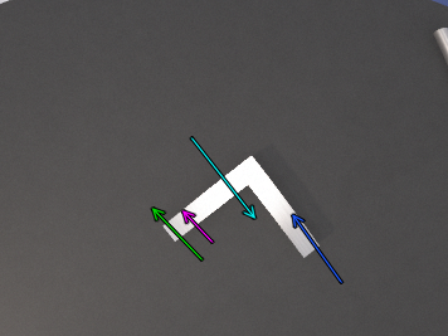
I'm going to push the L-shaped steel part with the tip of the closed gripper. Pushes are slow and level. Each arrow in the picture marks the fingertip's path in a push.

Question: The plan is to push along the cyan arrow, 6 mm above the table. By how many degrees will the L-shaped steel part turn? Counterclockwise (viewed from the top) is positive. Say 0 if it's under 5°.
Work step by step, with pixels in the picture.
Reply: The push goes from (191, 138) to (254, 217).
In the picture, it goes mostly down.
The center of mass is at (245, 206).
The push's line passes through the center of mass.
Pushing down, through the center of mass, slides it with almost no turn.
Answer: 0
